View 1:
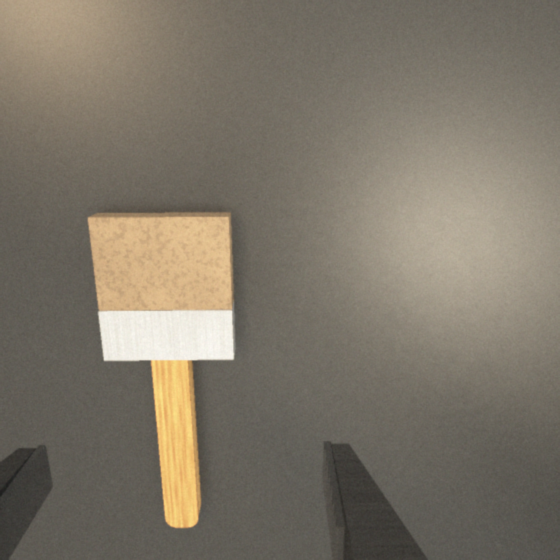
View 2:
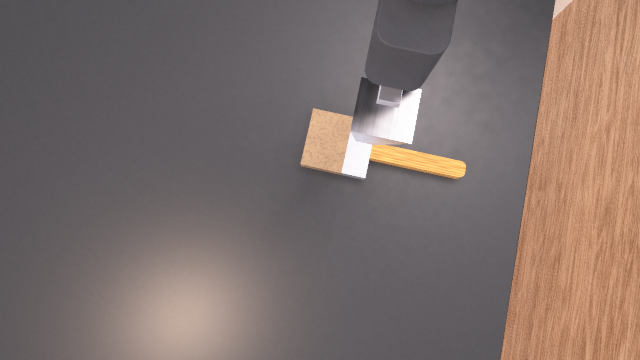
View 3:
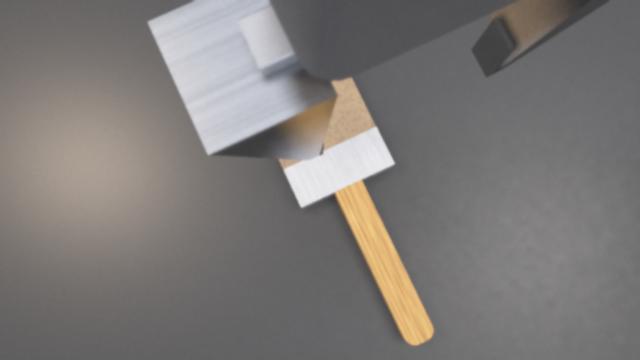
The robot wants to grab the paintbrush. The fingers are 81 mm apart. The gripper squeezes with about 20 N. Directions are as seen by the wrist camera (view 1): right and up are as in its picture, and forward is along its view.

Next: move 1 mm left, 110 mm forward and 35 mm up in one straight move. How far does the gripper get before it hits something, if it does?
About 99 mm

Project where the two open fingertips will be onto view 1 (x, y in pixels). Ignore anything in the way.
(145, 319) and (302, 317)
